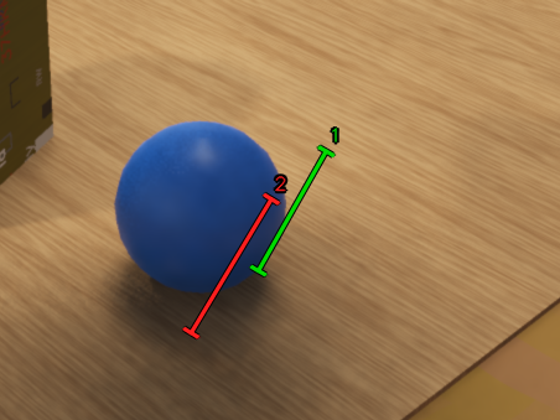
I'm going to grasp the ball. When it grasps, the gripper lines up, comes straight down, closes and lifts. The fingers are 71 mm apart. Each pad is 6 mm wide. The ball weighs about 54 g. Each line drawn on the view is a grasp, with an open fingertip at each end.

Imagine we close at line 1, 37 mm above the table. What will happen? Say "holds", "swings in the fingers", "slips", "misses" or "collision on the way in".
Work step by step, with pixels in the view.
Open fingertips: (258, 270) and (326, 151)
Way in: clear.
Between the pads: nothing. They close 2 mm to the side of it.
Answer: misses
